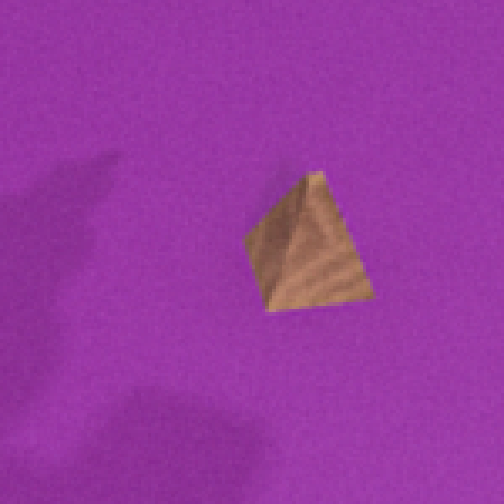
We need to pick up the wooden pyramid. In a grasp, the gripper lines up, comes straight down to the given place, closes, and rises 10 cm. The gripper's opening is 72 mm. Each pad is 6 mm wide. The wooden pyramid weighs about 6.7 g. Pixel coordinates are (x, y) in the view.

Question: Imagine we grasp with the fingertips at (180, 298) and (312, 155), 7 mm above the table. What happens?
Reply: It slips out as the fingers close.
